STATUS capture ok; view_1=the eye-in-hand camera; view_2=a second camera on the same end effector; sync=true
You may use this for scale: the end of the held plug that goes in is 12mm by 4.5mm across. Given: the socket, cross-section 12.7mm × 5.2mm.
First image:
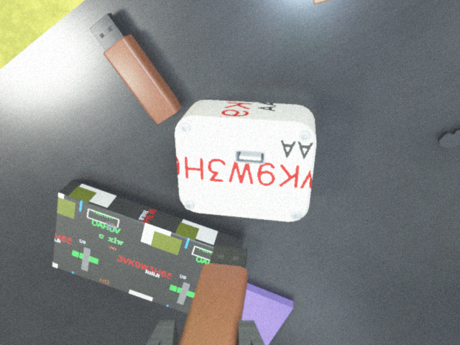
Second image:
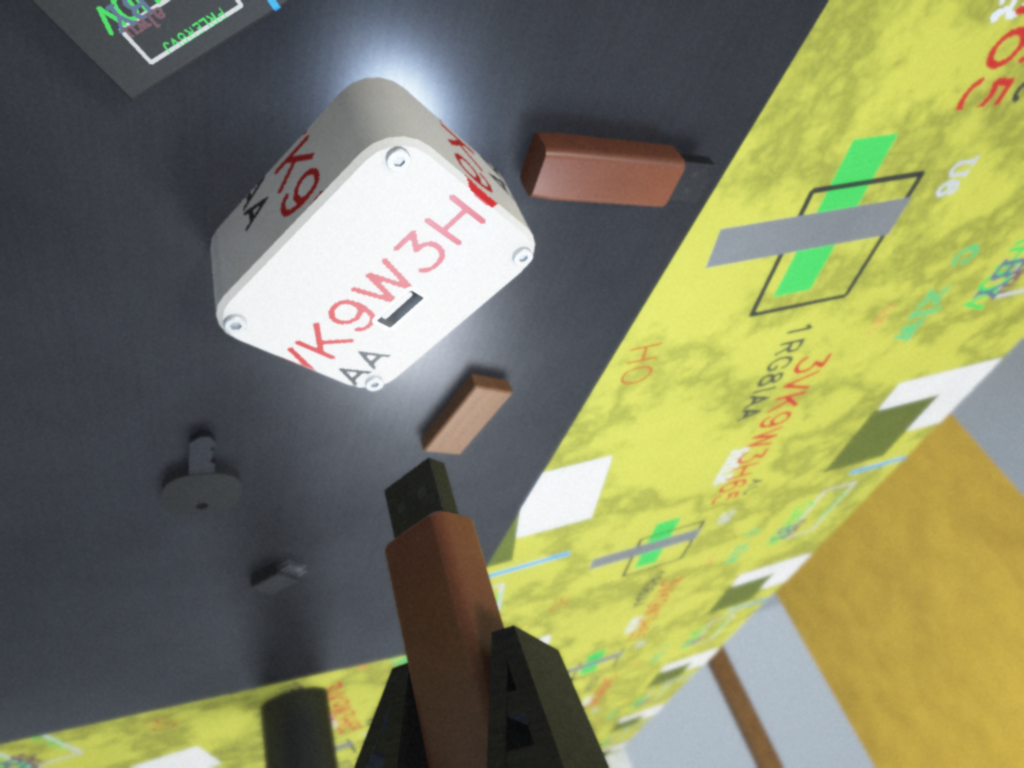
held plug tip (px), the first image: (230, 251)
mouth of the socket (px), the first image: (249, 157)
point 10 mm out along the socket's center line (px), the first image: (247, 167)
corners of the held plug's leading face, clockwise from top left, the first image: (214, 244), (247, 248), (247, 258), (214, 254)
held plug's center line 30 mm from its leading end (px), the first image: (214, 320)
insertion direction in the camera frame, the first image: [0.17, -0.47, 0.87]
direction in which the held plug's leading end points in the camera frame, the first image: [0.16, -0.48, 0.86]
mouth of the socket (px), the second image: (400, 309)
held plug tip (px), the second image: (413, 476)
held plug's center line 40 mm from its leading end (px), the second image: (469, 696)
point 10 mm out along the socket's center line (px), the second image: (409, 338)
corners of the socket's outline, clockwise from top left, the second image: (375, 320), (410, 288), (425, 297), (390, 328)
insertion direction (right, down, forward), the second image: [-0.31, -0.76, 0.57]
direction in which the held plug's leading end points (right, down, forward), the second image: [-0.29, -0.76, 0.58]
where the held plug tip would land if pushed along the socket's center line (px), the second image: (362, 288)
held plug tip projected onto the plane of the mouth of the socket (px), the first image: (248, 180)
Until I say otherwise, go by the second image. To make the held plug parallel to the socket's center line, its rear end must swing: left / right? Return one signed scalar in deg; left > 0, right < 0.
-1
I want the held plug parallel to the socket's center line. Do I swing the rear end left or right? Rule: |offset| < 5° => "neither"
neither
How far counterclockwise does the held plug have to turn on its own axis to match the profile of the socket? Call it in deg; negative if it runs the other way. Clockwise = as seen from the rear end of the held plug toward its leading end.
0
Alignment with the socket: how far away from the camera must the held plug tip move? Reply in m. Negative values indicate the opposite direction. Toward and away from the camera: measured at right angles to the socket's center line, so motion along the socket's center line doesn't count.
0.0099
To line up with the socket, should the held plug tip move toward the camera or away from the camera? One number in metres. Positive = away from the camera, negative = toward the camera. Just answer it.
0.0099
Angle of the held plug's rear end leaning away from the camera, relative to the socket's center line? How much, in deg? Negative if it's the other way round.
0
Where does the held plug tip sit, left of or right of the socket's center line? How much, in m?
left, 0.0070 m
